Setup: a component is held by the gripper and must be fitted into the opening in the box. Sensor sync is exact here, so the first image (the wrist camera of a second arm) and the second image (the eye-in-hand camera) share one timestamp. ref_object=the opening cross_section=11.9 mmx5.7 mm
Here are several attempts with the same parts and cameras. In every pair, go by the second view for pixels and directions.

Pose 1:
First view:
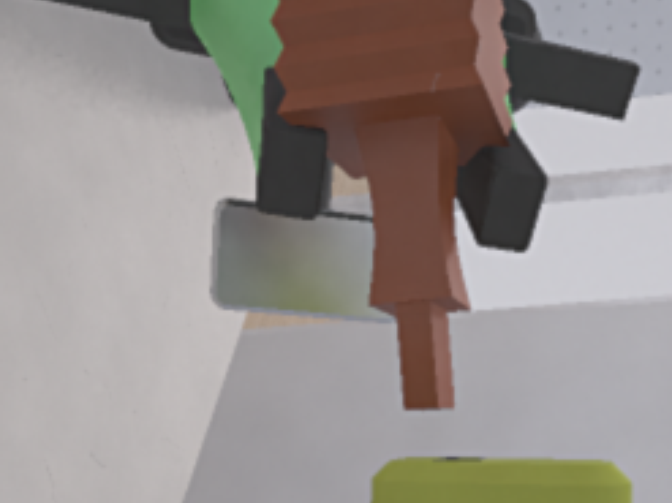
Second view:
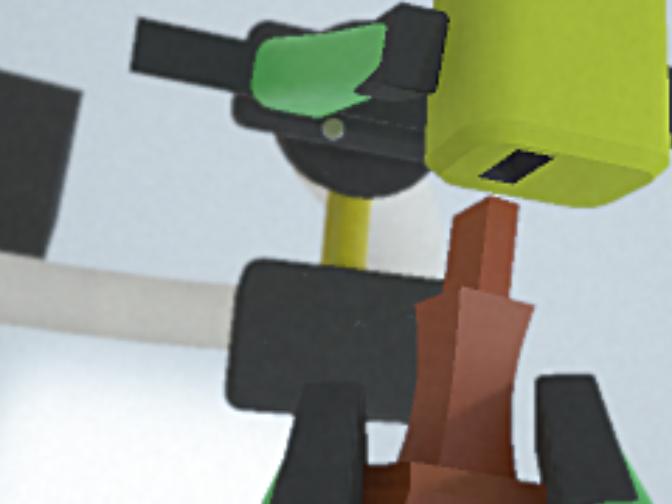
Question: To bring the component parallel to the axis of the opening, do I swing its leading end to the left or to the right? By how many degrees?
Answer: 5° left

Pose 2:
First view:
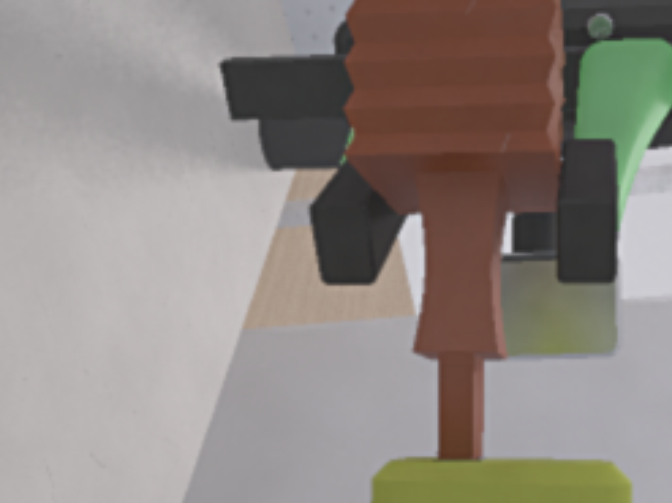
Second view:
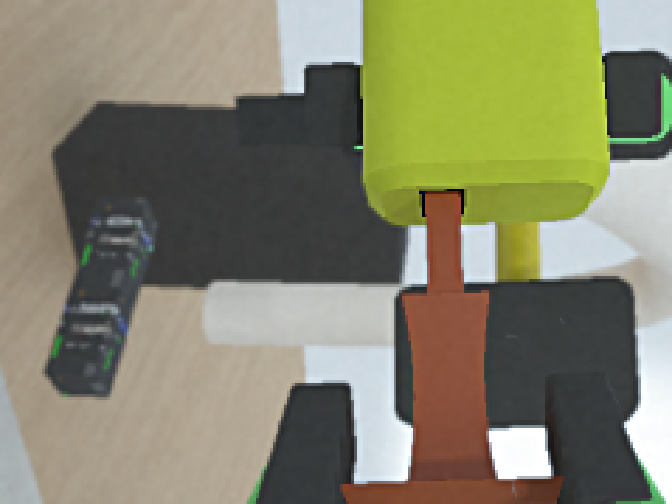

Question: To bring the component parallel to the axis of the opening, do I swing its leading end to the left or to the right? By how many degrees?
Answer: 0°

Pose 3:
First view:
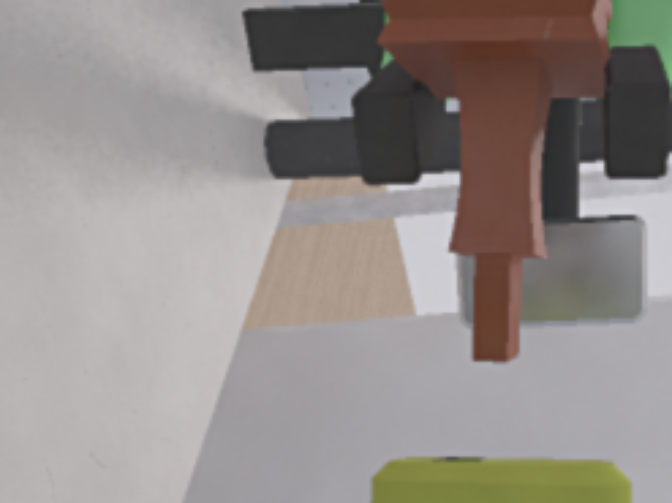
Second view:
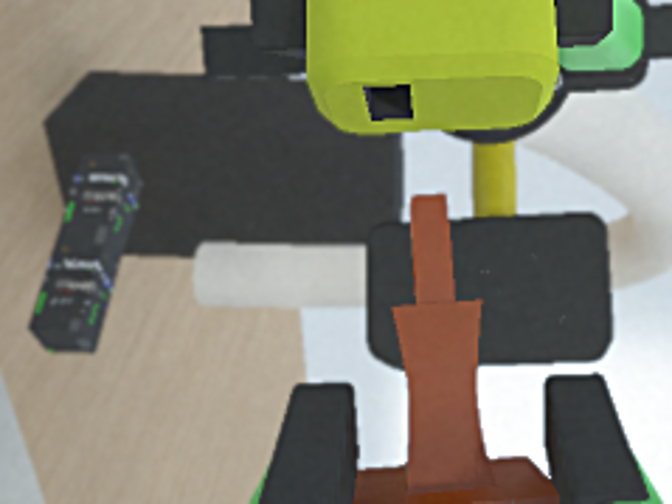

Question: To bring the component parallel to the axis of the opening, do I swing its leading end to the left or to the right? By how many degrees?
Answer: 2° right

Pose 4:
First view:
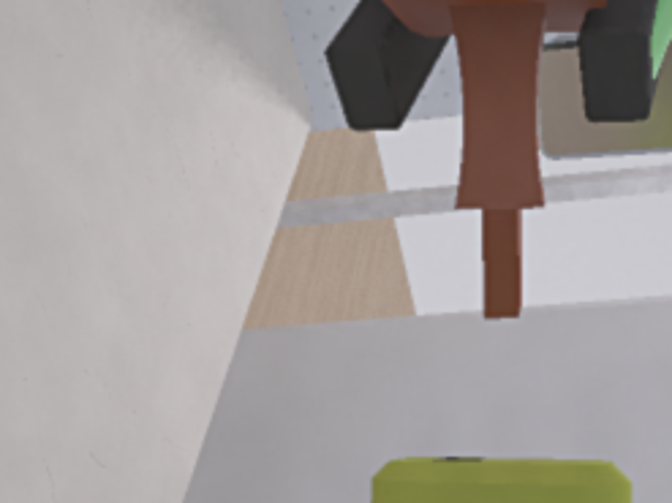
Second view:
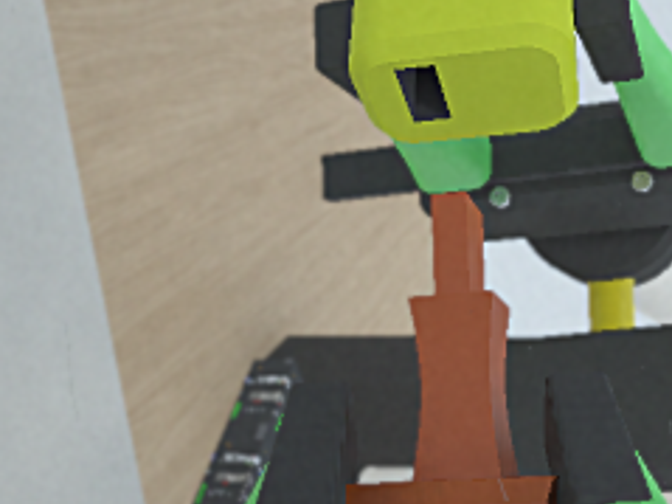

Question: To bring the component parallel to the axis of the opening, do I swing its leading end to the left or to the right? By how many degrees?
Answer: 3° right

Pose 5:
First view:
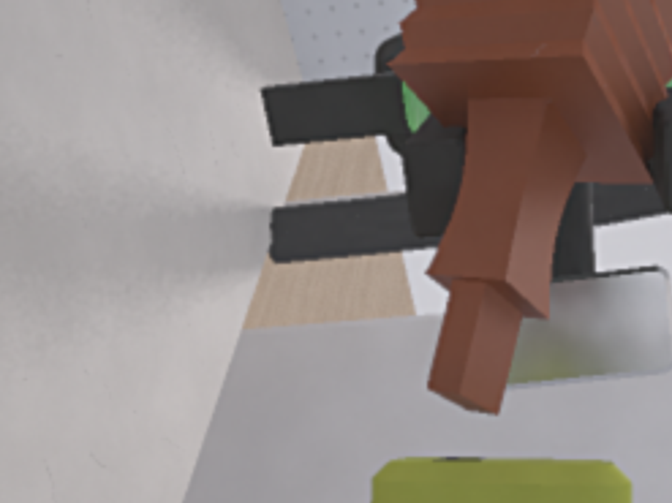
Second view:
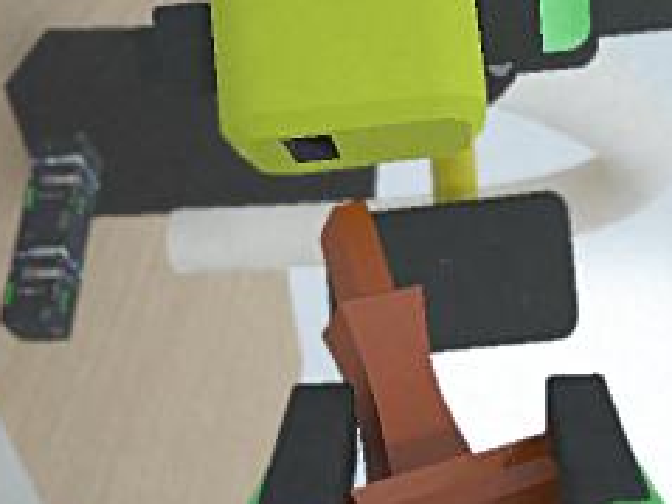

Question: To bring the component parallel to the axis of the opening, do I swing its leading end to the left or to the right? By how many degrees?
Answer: 10° right

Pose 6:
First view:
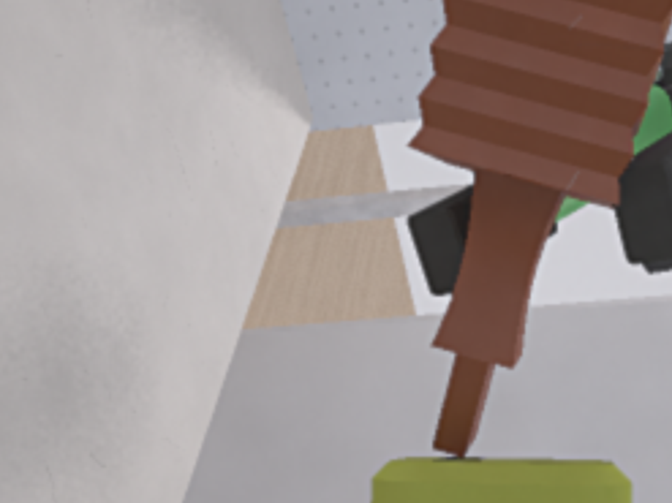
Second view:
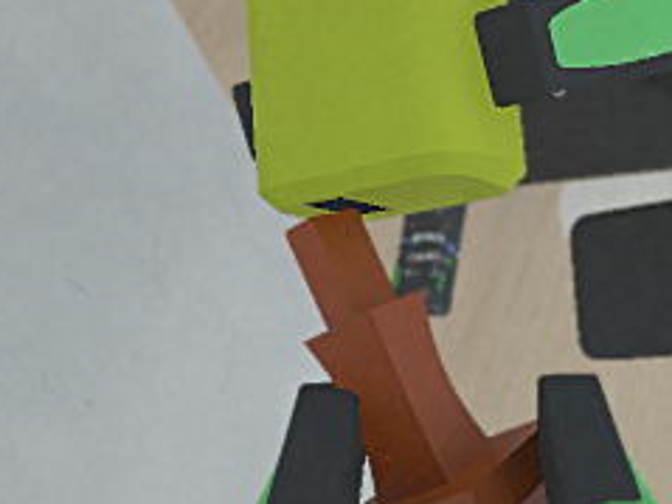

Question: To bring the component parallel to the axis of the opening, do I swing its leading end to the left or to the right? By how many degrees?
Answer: 20° right
